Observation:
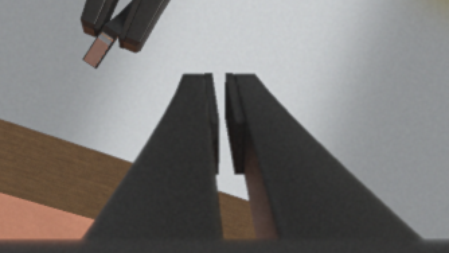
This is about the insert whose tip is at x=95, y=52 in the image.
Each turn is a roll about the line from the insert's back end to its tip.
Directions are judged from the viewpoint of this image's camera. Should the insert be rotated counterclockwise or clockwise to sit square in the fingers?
counterclockwise
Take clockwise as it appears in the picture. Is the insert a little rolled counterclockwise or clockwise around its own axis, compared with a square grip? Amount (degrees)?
13.5° clockwise
